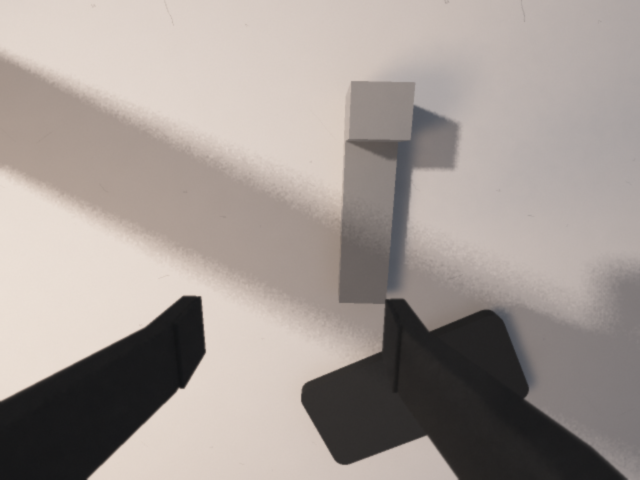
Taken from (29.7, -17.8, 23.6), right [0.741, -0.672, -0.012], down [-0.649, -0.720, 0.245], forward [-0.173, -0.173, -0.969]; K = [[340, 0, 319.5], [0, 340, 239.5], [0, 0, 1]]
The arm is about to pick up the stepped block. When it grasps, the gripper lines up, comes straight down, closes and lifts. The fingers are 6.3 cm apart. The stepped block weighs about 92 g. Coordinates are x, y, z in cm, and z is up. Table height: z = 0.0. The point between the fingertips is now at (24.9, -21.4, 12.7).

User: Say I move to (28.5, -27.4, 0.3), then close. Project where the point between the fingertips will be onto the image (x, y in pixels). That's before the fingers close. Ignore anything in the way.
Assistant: (402, 268)

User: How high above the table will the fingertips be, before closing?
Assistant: 0.3 cm

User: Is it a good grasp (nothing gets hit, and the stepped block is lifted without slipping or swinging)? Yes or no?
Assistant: No
